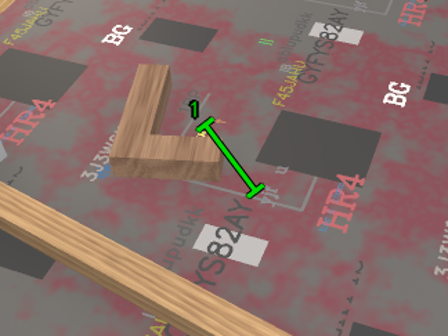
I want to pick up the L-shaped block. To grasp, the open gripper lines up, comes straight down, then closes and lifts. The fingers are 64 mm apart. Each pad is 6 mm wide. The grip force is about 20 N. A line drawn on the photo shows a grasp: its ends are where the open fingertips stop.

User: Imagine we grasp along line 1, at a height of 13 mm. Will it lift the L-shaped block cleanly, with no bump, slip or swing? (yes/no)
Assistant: no
